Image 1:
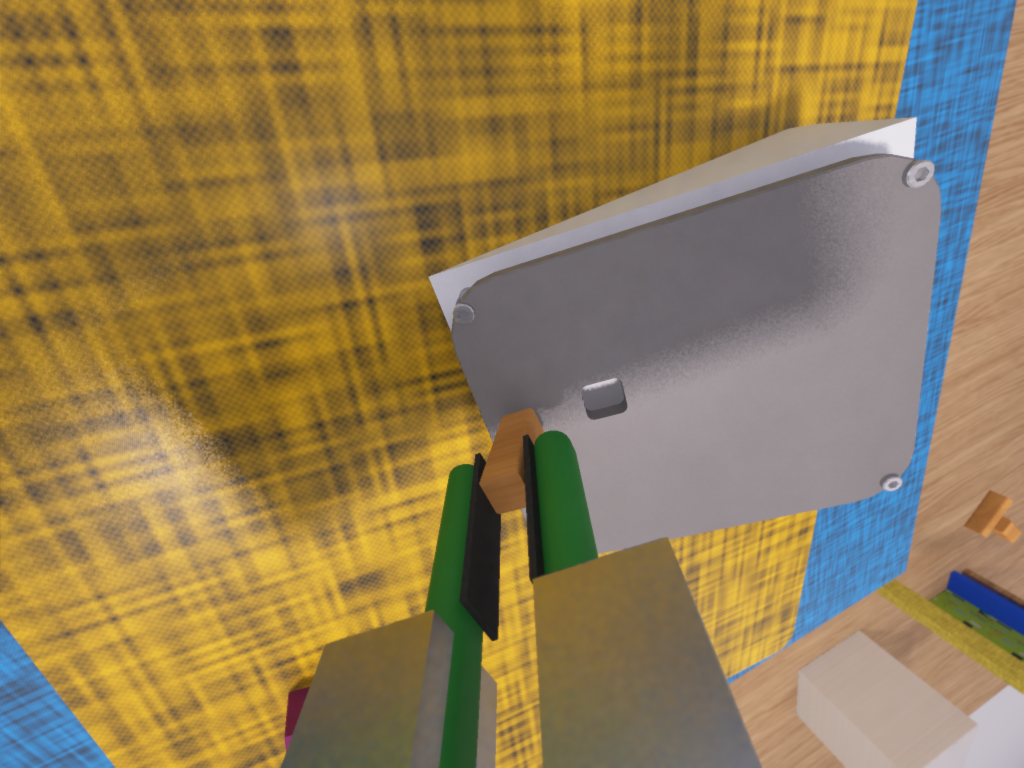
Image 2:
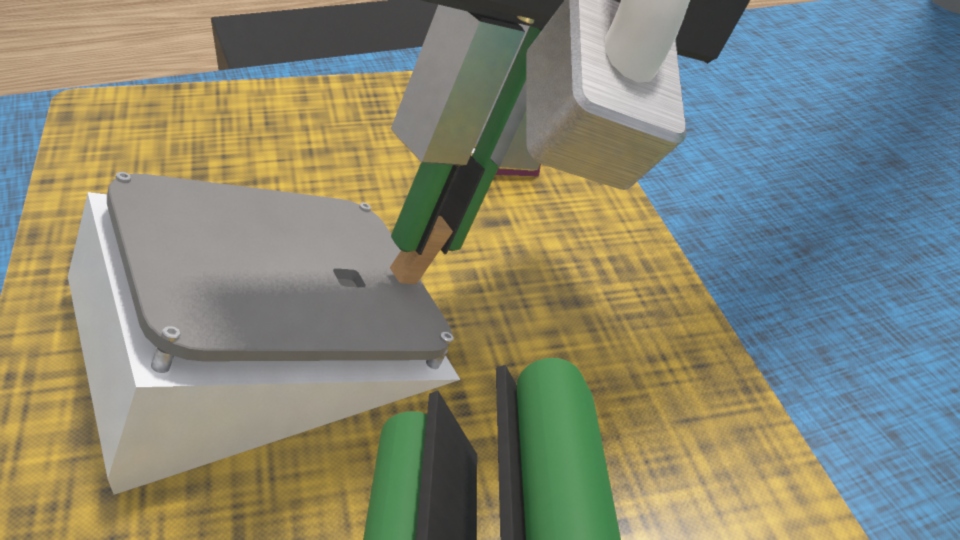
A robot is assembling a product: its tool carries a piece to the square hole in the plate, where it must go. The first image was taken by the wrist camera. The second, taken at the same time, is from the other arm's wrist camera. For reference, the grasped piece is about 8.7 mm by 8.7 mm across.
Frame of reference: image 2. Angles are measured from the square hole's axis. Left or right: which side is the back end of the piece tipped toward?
Right
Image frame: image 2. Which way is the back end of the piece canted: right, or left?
It's canted right.
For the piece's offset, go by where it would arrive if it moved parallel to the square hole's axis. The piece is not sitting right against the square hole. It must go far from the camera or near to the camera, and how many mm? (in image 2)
Near to the camera, by 12.0 mm.
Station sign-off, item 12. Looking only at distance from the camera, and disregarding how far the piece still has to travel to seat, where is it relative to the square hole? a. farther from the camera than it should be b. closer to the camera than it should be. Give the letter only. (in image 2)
a
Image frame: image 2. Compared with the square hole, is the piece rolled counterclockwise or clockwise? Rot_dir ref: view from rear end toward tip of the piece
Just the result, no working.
Counterclockwise
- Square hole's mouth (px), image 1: (604, 399)
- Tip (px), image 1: (523, 426)
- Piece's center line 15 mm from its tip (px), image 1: (513, 464)
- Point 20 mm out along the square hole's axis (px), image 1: (620, 449)
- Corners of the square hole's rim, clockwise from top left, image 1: (579, 387), (620, 376), (628, 411), (588, 421)
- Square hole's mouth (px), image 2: (349, 277)
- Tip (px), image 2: (403, 275)
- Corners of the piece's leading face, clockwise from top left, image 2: (388, 266), (407, 267), (418, 284), (399, 283)
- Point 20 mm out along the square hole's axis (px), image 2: (370, 230)
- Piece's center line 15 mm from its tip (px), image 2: (424, 243)
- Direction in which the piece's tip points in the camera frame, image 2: [-0.54, 0.73, 0.42]
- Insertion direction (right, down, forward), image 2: [-0.42, 0.79, 0.46]
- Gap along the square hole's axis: 2.6 mm
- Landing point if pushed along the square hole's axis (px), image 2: (400, 281)
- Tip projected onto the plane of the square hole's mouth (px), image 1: (523, 420)
